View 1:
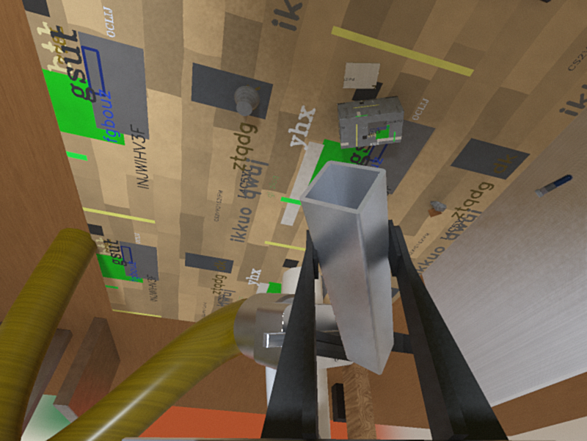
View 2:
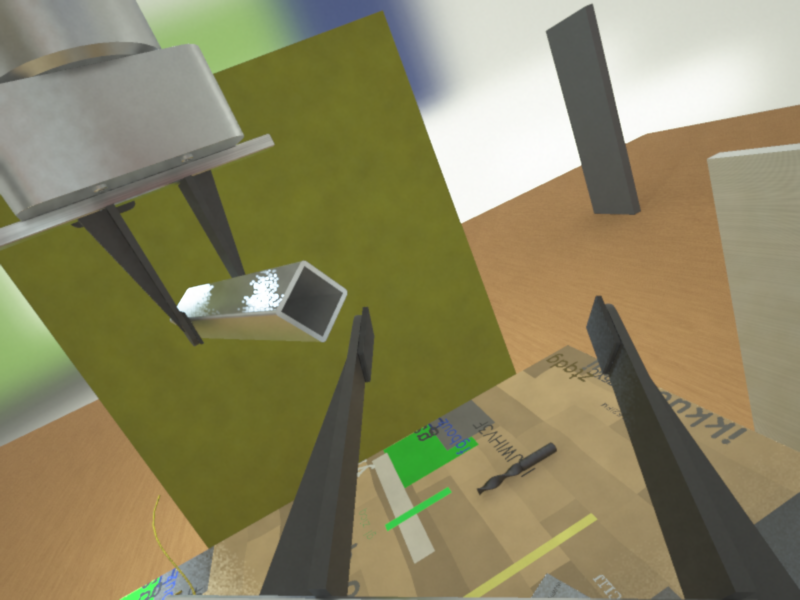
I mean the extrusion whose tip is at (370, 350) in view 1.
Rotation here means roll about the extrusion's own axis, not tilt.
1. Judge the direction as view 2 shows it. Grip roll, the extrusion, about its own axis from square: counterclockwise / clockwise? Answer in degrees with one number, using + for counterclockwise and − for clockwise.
30

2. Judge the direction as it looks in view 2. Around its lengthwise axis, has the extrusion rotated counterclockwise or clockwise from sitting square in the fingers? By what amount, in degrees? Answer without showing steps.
Counterclockwise, 30°

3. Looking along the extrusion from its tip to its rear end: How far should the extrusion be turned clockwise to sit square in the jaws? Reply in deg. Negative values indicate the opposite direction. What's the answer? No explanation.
30

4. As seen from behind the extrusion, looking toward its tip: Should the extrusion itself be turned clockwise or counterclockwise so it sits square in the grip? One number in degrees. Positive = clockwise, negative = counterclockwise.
-30
